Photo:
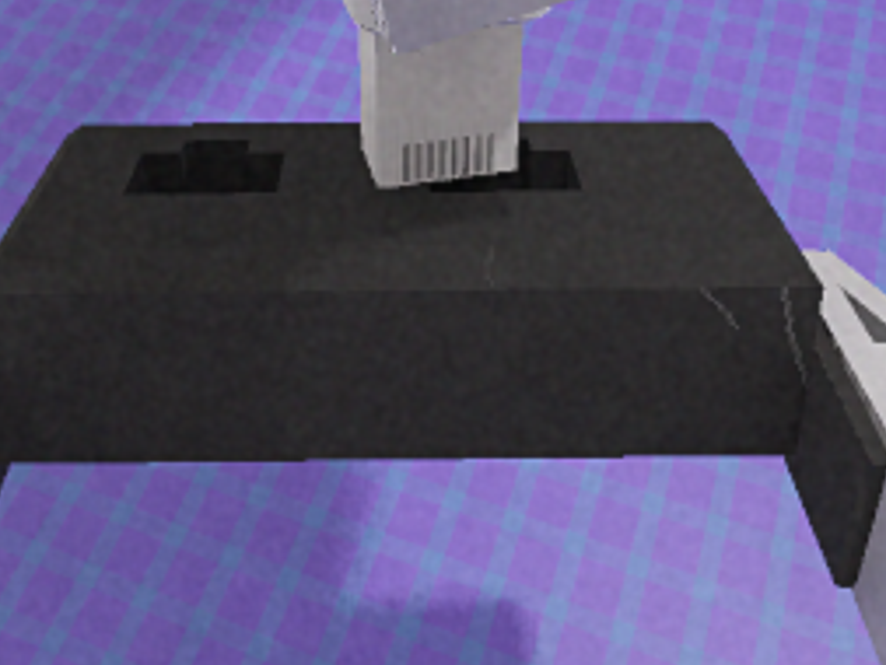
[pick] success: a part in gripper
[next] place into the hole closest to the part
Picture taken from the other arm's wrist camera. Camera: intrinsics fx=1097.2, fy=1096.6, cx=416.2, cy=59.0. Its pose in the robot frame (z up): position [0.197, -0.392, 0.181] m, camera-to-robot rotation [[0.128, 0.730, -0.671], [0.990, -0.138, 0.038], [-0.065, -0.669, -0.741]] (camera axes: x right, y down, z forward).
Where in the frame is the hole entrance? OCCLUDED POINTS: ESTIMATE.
[502, 170]

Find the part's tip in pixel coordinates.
[437, 160]

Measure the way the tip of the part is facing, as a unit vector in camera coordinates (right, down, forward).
[0.00, 0.89, 0.45]

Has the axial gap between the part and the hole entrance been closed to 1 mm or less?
yes

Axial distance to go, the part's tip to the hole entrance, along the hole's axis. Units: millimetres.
0.8 mm

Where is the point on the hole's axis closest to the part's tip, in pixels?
[502, 161]

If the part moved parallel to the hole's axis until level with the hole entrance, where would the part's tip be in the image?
[437, 168]

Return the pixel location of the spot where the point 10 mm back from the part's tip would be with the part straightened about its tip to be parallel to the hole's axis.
[438, 49]

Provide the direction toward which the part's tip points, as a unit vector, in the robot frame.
[0.35, -0.11, -0.93]

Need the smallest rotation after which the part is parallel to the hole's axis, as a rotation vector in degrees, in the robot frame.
[-1, -5, 0]

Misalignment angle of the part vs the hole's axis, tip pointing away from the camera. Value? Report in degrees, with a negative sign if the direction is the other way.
5

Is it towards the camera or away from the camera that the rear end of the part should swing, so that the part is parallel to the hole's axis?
away

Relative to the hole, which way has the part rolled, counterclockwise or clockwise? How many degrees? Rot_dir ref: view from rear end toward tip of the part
13° counterclockwise

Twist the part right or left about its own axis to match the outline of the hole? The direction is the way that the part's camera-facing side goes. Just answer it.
left

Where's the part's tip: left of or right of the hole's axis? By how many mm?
5.4 mm left

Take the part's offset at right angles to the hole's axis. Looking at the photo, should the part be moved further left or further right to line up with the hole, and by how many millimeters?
Further right, 5.4 mm
